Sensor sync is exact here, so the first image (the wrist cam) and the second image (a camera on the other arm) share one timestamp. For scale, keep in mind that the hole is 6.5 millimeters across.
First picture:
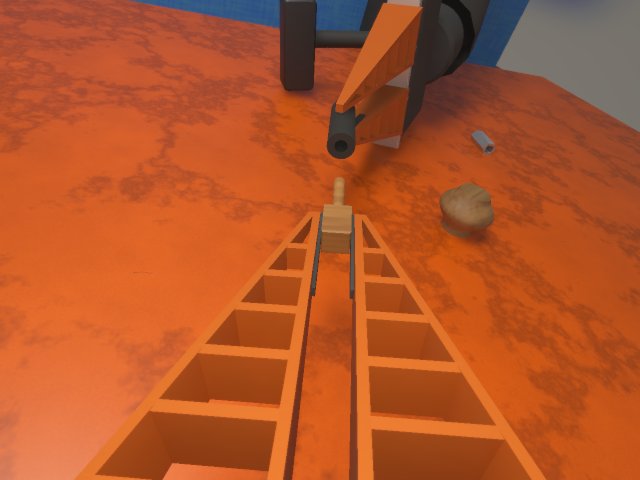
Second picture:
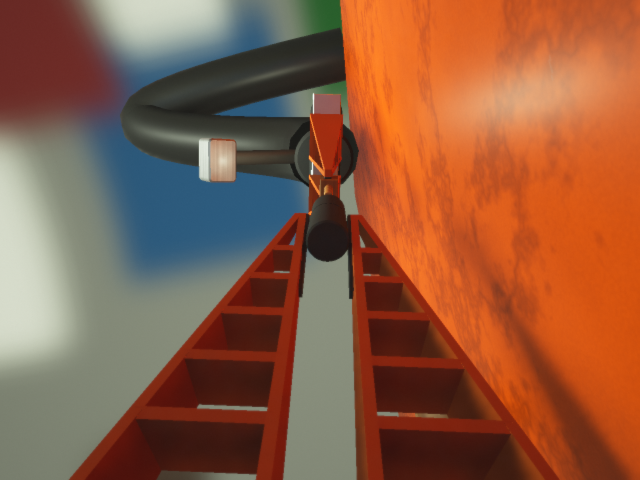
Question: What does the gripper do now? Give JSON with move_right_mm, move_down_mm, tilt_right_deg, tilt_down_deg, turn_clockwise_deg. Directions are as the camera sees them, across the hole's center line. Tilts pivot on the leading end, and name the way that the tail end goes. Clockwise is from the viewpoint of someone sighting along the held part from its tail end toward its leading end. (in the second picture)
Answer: {"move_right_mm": 0.3, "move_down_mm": -0.4, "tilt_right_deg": 0, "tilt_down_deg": 0, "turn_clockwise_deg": 0}
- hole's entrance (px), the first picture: (340, 146)
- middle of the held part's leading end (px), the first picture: (339, 182)
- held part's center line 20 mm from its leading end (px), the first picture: (337, 209)
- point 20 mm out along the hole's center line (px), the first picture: (339, 166)
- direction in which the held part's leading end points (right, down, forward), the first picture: [0.07, -0.63, 0.77]
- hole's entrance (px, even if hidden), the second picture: (328, 210)
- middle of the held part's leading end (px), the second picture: (328, 196)
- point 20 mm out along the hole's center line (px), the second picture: (328, 201)
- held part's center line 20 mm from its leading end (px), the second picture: (328, 189)
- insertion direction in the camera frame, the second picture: [-0.03, 0.29, -0.96]
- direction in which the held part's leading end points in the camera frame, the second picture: [-0.03, 0.29, -0.96]
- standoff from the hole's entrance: 33.8 mm
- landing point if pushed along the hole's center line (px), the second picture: (327, 211)
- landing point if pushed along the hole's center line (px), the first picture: (341, 145)
